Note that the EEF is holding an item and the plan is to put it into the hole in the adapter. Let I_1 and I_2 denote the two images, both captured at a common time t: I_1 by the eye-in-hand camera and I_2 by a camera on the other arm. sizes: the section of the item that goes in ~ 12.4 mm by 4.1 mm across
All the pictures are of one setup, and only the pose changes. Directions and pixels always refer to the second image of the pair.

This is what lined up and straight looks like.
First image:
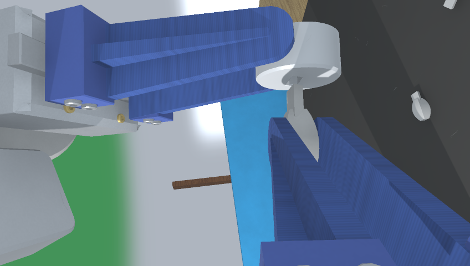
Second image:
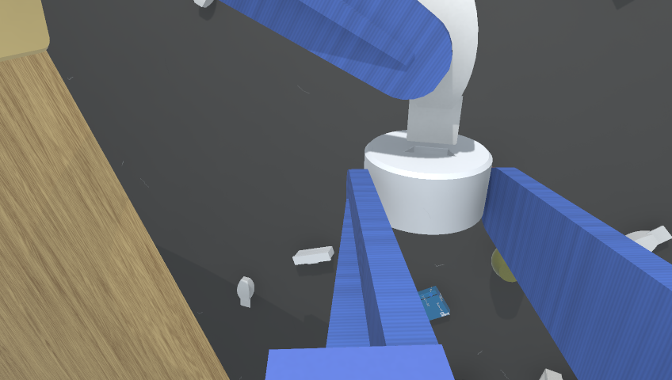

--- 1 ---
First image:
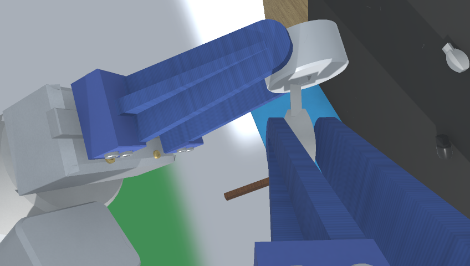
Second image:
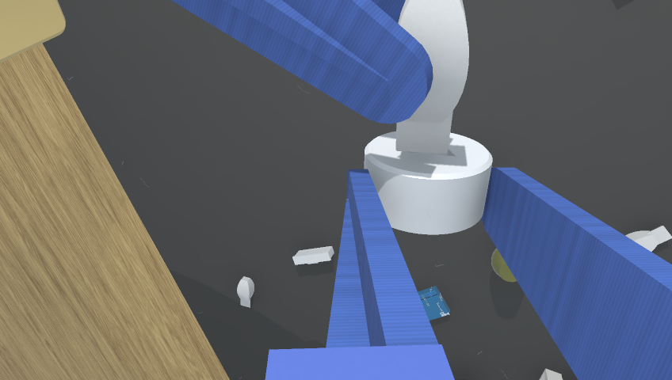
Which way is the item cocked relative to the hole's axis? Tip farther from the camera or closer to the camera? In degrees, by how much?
Farther, 14 deg
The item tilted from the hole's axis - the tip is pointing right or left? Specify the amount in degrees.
0 deg
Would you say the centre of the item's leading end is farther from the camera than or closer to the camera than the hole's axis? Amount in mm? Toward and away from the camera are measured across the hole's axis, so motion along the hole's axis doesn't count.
Closer, 4.8 mm

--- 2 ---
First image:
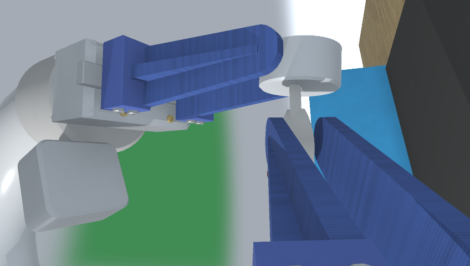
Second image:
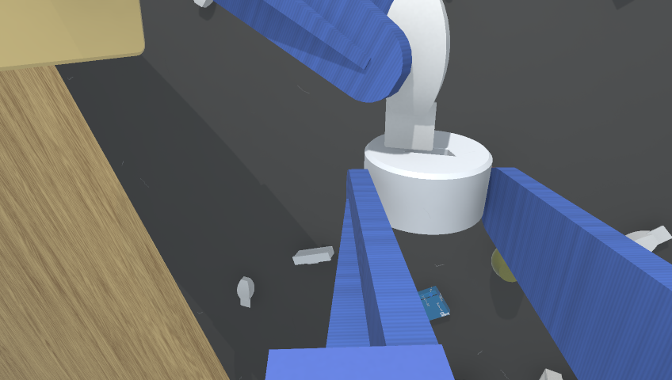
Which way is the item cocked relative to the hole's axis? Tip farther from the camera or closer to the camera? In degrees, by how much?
Closer, 4 deg
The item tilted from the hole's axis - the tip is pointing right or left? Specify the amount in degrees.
Right, 1 deg
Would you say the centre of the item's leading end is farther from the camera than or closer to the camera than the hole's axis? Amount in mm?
Farther, 0.2 mm
